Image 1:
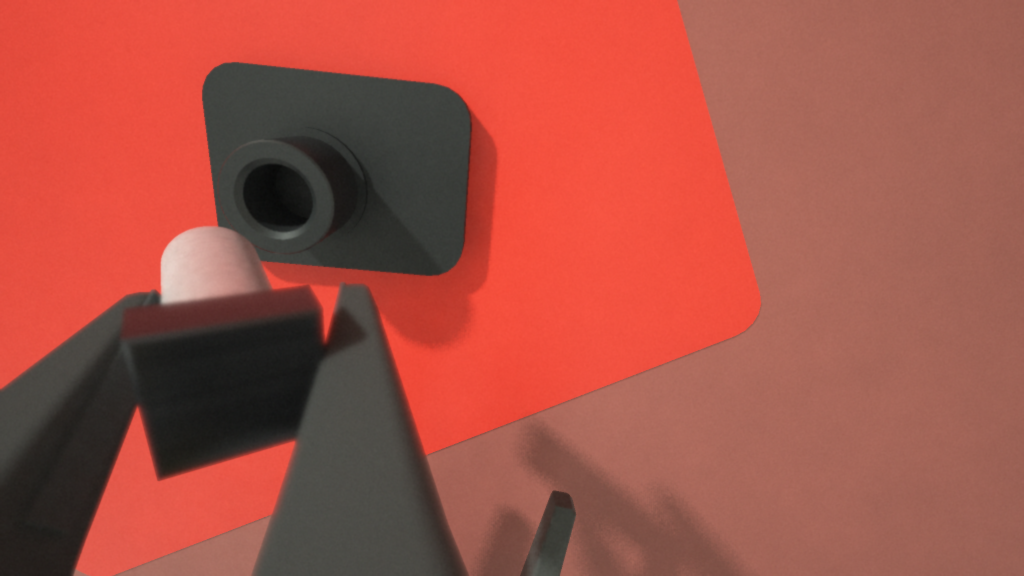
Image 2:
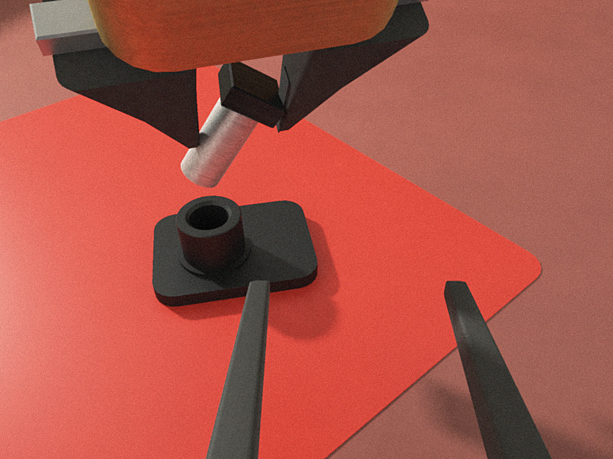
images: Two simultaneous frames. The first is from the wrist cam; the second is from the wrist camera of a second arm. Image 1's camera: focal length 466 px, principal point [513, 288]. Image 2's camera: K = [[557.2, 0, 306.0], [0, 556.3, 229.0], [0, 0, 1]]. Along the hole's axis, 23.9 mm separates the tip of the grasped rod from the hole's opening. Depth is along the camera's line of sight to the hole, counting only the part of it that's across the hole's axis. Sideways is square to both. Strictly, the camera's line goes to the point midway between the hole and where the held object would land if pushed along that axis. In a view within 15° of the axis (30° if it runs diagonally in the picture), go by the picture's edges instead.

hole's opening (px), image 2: [208, 214]
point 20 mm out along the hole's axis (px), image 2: [200, 170]
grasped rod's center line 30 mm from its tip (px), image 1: [234, 357]
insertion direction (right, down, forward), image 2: [0.02, 0.75, 0.66]
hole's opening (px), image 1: [275, 199]
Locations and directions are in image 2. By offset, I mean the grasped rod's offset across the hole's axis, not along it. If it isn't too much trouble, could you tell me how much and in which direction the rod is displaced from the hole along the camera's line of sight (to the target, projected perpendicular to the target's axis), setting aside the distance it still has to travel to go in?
6.9 mm toward the camera
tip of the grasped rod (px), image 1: [212, 265]
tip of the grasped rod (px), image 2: [200, 172]
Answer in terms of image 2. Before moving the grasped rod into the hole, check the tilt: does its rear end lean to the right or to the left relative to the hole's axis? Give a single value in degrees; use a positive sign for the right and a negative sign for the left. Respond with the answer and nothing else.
33.3
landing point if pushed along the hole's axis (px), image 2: [209, 227]
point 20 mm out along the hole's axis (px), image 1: [220, 220]
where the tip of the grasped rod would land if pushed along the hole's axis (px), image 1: [278, 232]
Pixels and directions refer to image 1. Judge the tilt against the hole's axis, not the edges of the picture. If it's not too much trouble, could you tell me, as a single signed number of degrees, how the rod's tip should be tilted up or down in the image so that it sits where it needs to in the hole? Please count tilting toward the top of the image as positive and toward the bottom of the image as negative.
-18.8°
